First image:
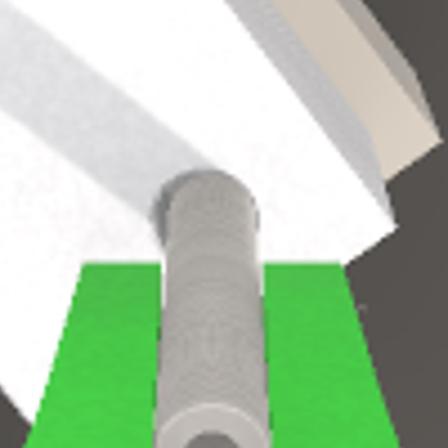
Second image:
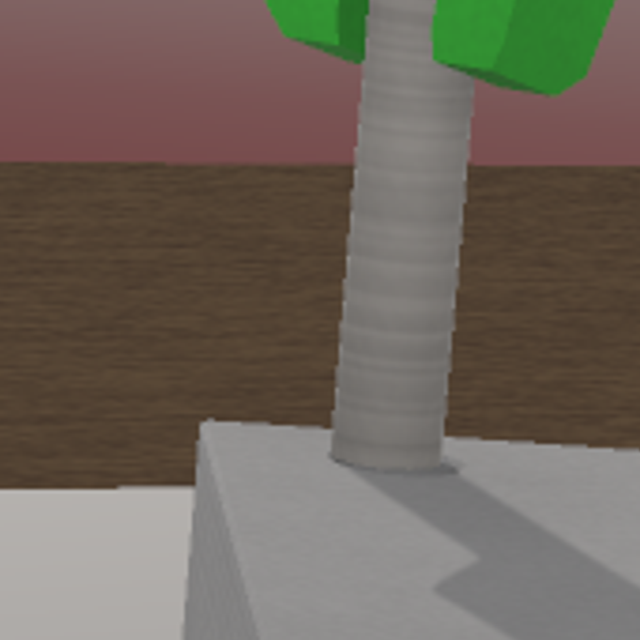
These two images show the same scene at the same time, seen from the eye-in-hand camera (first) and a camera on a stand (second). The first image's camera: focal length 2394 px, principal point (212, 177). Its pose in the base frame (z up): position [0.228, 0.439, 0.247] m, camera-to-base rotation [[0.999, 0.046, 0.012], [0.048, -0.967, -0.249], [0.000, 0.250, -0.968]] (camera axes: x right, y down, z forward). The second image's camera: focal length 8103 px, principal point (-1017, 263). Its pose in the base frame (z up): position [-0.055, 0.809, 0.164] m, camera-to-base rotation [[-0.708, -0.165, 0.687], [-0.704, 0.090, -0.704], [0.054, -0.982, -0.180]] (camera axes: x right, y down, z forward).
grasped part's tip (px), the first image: (212, 217)
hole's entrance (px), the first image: (204, 221)
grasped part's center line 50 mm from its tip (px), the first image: (212, 443)
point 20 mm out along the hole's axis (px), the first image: (203, 297)
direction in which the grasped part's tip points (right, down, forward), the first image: [0.00, -0.25, 0.97]
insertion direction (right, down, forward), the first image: [0.00, -0.25, 0.97]
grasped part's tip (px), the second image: (385, 458)
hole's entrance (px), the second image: (397, 461)
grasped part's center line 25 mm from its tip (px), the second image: (419, 66)
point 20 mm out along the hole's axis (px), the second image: (424, 148)
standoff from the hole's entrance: 0.1 mm
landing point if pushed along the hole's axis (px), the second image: (385, 460)
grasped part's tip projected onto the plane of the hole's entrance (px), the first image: (212, 216)
